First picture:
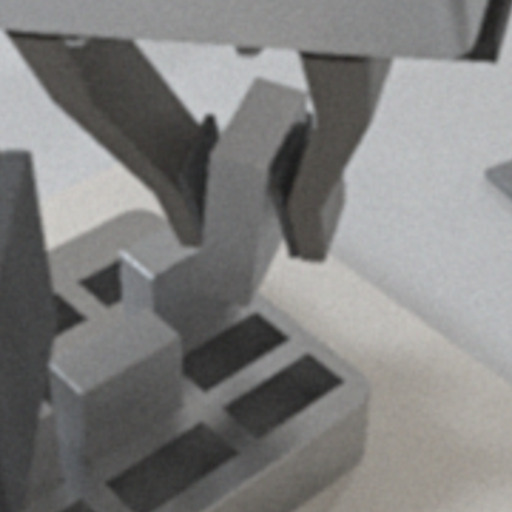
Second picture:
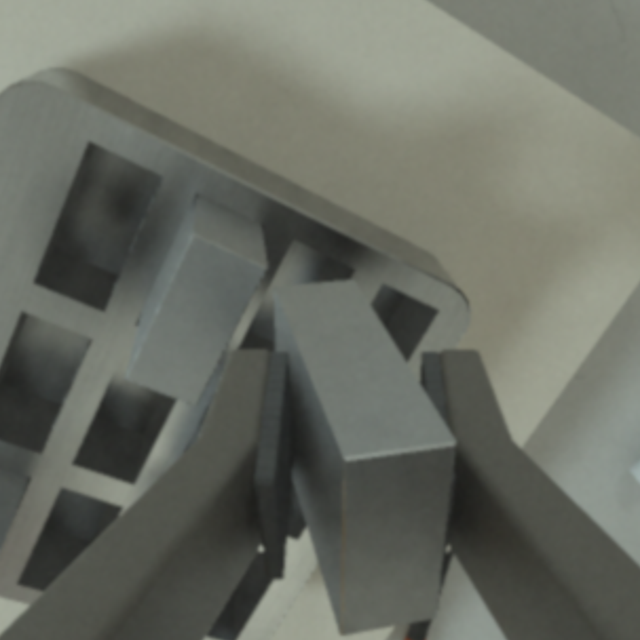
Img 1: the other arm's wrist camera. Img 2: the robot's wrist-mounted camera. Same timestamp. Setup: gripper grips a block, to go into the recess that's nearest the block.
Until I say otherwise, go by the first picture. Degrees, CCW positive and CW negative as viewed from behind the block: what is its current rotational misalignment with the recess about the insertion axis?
28.6°
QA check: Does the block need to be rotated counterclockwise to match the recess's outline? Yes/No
No
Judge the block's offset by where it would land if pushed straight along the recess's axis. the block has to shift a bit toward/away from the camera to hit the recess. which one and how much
toward, 2.8 mm
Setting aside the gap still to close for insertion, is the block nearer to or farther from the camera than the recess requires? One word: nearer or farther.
farther
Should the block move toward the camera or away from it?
toward
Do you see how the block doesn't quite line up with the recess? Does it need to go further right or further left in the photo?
It needs to go further left.
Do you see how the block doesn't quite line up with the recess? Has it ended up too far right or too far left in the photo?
It's ended up too far right.
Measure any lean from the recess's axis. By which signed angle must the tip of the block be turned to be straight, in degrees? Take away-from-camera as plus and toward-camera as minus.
-6.0°
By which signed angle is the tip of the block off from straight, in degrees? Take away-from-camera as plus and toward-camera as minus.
+6.0°
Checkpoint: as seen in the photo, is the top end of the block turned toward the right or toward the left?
right
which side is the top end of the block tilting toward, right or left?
right
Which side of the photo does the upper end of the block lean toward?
The right.
